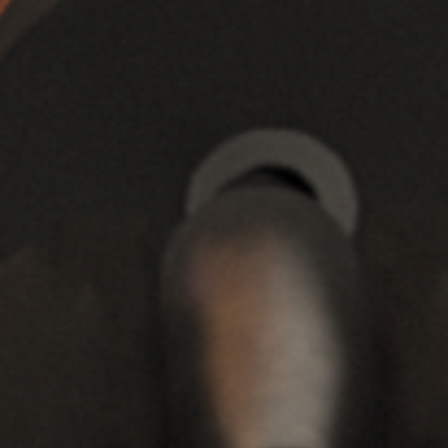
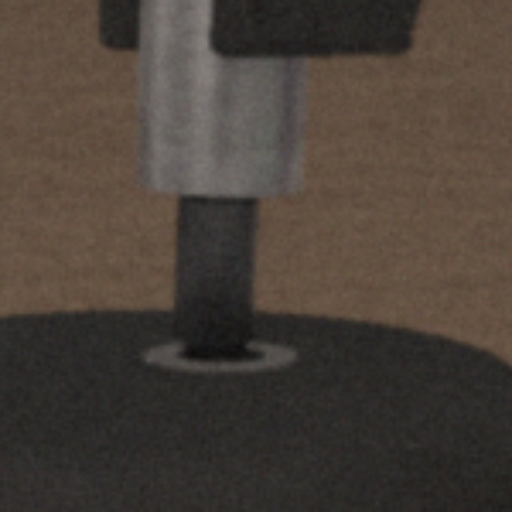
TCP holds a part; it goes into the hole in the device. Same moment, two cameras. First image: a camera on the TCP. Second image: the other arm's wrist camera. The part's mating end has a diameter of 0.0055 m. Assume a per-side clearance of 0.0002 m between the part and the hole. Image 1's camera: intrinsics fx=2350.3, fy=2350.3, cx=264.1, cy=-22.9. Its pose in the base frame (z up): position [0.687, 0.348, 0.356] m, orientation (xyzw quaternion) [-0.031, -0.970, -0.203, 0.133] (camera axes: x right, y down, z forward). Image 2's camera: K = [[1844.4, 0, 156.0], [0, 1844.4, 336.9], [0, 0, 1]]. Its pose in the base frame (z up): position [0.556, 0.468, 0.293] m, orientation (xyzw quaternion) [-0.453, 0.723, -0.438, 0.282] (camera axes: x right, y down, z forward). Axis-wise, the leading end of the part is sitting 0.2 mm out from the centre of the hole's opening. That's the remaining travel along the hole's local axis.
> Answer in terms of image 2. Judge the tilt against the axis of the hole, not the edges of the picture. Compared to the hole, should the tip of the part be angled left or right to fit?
Right.
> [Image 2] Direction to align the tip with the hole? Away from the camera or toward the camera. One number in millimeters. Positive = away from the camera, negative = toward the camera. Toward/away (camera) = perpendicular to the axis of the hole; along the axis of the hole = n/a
-1.0
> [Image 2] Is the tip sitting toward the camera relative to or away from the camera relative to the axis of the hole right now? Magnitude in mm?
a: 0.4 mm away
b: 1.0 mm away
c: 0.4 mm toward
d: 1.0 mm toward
b
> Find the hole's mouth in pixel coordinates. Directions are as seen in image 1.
x=271, y=208
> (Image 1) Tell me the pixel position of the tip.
x=252, y=210
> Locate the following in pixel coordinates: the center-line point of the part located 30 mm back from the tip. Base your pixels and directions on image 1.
x=274, y=428
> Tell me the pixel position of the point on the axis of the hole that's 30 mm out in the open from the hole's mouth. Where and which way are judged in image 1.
x=282, y=440
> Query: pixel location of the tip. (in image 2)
x=212, y=349
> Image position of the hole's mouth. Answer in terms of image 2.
x=220, y=355
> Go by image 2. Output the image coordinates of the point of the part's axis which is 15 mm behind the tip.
x=221, y=124
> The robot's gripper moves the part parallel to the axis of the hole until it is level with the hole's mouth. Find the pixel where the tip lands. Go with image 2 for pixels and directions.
x=212, y=352
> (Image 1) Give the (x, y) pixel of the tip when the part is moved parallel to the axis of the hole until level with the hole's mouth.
x=252, y=209
